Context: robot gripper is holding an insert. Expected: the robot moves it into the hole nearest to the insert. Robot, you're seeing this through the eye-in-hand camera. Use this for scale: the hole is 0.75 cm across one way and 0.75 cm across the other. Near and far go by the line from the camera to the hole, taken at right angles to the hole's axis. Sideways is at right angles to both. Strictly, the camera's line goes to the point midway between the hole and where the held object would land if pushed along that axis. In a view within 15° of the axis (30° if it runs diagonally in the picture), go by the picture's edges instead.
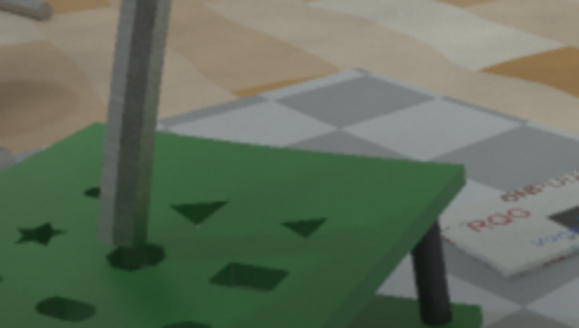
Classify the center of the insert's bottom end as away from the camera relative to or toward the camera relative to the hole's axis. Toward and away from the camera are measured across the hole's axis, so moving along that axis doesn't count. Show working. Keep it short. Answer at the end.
Lower end at [121, 239], hole at [136, 256]
Gap along the axis ≈ 1.6 mm
Pushed straight in, it lands at [124, 250]
Its miss has a component of 7.5 px away from the camera
Scale that way ≈ 3.26 px/mm
Offset = 7.5 / 3.26 = 2.3 mm
Final answer: away
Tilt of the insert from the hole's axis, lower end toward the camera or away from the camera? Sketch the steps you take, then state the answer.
If it were straight, the insert would be seen about 66° from end-on
It's seen about 73° from end-on
Its upper end leans 73 - 66 = 7° away from the camera, so its lower end points toward the camera
Final answer: toward
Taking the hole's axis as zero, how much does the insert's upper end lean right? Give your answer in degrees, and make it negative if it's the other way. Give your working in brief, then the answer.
Lower end at [121, 239]
20 mm back along its center line: [135, 86]
If it were straight, that would be at [94, 89]
The difference has a component of 40.7 px right
At about 7.64 px/mm, that's 40.7 / 7.64 = 5.3 mm
Its upper end leans asin(5.3 / 20) = 15° that way, so its lower end points left
Final answer: +15
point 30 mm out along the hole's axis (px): [97, 25]
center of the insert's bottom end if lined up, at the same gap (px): [134, 244]
